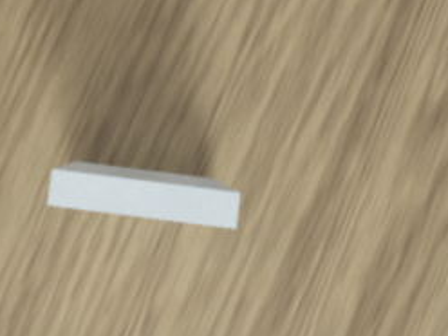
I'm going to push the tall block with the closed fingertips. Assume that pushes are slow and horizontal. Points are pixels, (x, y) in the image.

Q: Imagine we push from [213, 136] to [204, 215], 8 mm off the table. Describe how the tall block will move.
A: It slides, and turns clockwise by about 30° (seen from above).
